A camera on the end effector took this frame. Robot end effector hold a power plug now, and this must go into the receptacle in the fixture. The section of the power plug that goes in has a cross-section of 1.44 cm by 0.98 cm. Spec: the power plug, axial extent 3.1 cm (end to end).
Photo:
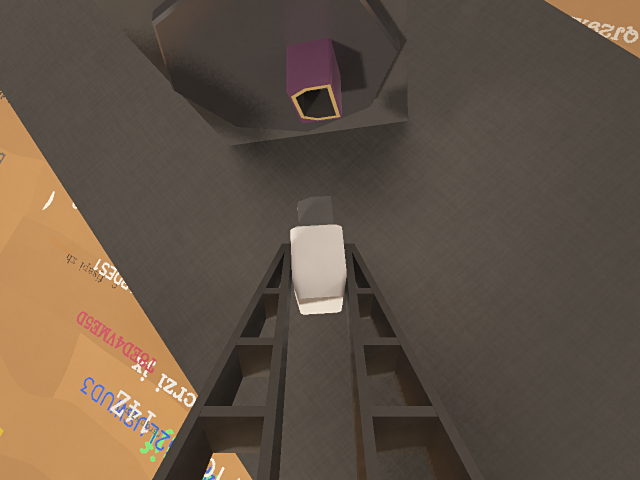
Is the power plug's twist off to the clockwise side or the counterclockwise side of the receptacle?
clockwise
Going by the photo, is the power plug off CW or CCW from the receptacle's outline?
It's off 13° CW.
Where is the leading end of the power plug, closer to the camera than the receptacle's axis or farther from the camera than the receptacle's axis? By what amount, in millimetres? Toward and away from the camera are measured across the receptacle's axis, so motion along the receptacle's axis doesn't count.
7.7 mm farther
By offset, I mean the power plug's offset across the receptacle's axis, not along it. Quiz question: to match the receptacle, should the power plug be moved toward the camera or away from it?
Toward it
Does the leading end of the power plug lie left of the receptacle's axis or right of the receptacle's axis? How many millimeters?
1.1 mm left
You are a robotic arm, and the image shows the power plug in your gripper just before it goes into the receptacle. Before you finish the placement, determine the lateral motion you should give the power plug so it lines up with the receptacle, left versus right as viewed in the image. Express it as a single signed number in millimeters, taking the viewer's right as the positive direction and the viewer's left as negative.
+1.1 mm
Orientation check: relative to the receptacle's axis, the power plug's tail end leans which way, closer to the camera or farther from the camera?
Closer
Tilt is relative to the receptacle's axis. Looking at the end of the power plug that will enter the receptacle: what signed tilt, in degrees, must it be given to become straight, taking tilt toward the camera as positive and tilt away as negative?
12°
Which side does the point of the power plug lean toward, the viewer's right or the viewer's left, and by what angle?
The viewer's left, 2°
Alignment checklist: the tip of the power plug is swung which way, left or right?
left
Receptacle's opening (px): (315, 104)
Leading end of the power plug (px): (314, 209)
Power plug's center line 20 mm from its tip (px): (318, 269)
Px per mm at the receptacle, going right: 3.3
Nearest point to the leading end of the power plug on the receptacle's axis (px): (318, 200)
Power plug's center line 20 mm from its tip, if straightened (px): (315, 273)
